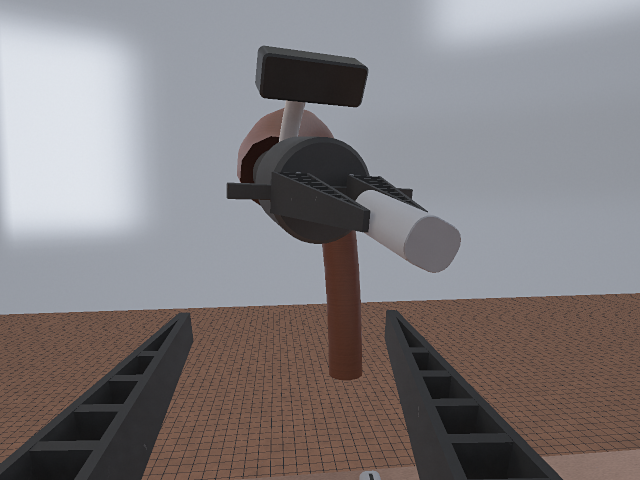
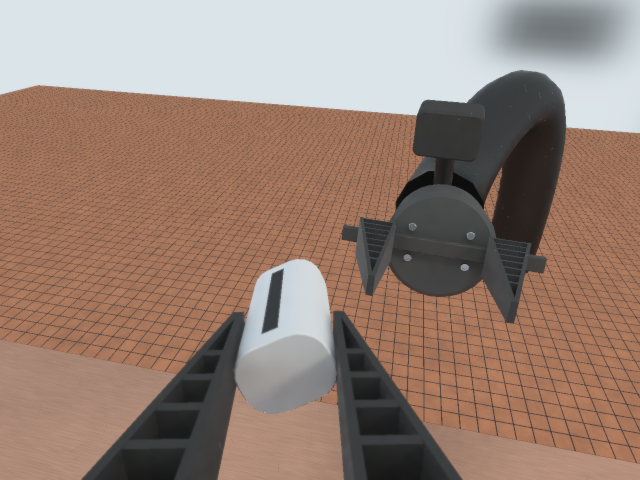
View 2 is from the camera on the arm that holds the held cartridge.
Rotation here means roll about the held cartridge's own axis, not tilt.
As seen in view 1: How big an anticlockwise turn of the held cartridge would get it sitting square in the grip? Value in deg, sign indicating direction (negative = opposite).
+24
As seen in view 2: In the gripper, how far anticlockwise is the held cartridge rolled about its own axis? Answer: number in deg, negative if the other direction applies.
+24
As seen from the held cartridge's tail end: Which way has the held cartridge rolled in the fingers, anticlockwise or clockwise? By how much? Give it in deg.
anticlockwise, 24°
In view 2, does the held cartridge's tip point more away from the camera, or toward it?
away
